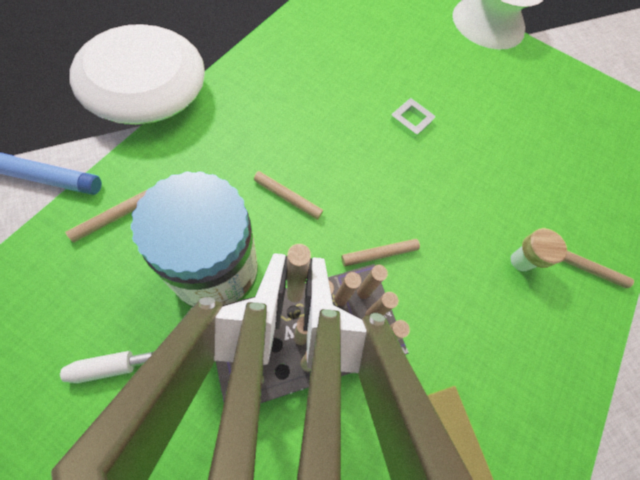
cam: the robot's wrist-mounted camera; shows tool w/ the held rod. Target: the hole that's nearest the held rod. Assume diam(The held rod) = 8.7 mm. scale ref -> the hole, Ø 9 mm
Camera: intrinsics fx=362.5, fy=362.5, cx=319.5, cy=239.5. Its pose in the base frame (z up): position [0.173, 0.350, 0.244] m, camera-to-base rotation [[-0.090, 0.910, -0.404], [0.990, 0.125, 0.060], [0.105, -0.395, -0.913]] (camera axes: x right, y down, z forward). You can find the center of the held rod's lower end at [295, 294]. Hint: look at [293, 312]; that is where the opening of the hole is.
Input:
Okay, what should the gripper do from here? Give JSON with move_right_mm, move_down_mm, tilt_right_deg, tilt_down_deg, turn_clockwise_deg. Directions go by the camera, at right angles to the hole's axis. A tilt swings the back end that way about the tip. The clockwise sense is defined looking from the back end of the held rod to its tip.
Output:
{"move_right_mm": 0.8, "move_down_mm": 1.6, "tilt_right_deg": 1, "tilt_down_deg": 0, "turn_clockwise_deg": 0}
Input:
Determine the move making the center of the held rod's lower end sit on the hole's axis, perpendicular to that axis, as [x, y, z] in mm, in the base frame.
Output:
[1.5, 1.0, 0.0]
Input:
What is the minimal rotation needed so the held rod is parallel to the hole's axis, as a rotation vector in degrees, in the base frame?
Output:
[-1, 0, 0]
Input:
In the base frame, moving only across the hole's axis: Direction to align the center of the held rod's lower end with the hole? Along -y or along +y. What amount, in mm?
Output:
+y, 1.0 mm
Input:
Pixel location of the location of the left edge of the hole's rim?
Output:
[286, 312]
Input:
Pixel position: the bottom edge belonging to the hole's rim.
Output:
[293, 319]
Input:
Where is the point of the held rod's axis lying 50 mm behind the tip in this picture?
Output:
[298, 261]
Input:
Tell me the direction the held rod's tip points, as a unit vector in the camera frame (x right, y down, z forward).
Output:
[-0.09, 0.40, 0.91]
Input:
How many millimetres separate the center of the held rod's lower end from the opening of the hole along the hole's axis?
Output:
Can't tell exactly from nearly end-on: roughly 24 to 48 mm. A look from the side would help.
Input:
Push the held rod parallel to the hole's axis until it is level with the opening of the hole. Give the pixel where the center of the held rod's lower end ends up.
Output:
[292, 309]
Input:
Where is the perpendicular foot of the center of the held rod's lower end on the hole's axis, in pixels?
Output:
[296, 297]
